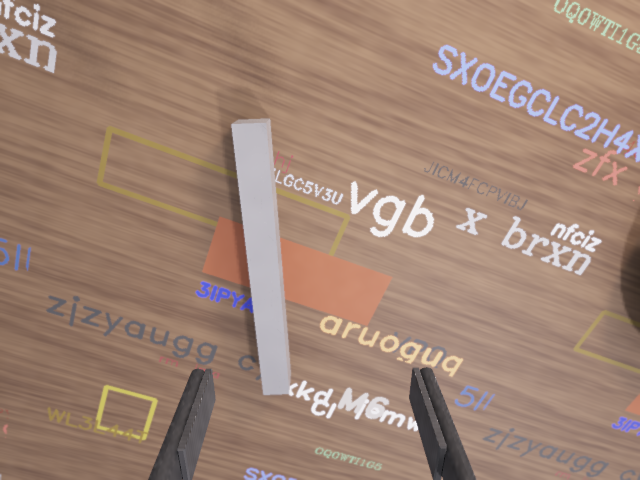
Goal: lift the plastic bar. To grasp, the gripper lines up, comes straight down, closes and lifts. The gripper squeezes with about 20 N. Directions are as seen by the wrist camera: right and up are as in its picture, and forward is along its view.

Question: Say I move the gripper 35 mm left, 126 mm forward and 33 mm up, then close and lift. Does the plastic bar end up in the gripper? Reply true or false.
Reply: true

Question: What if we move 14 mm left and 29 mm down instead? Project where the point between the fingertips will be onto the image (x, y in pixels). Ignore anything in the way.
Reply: [274, 459]

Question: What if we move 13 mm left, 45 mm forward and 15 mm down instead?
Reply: [288, 381]
